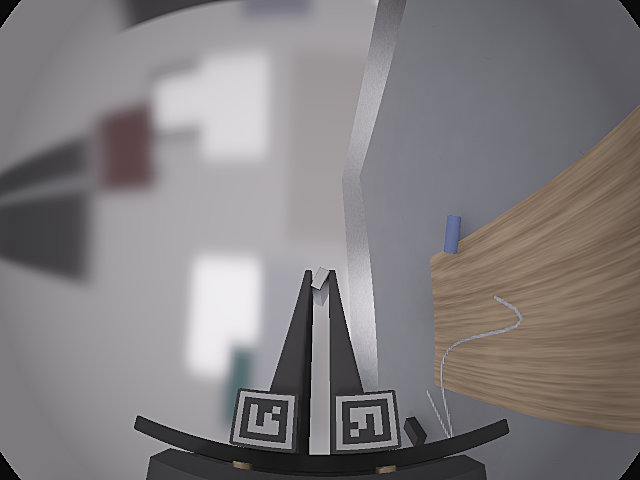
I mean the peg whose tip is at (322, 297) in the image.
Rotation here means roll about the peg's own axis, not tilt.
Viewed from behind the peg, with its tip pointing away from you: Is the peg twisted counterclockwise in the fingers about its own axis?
No
